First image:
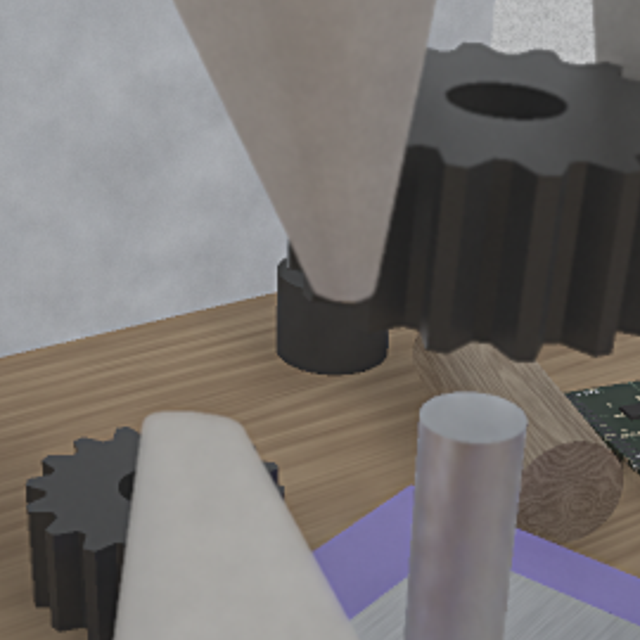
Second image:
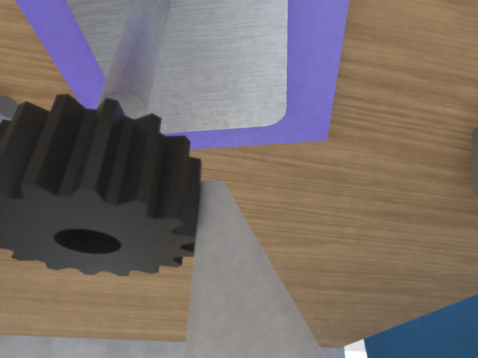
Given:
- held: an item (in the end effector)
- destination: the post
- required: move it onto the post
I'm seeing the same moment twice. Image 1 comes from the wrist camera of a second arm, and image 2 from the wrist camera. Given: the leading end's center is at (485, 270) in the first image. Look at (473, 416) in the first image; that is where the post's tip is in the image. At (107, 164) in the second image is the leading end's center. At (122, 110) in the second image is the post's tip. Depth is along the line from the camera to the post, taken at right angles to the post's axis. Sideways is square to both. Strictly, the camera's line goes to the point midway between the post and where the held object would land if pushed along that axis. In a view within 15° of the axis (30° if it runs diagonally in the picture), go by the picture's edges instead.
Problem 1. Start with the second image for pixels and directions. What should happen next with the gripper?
It's lined up and straight, so guide it straight on.
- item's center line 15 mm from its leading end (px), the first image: (500, 146)
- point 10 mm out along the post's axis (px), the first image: (479, 342)
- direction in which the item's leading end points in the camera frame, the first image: [-0.07, 0.87, 0.49]
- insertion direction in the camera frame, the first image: [-0.04, 0.88, 0.47]
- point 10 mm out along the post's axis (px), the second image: (115, 137)
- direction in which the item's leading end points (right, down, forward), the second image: [0.00, -0.84, 0.55]
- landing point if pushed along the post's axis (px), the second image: (122, 109)
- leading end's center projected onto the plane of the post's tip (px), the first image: (472, 416)
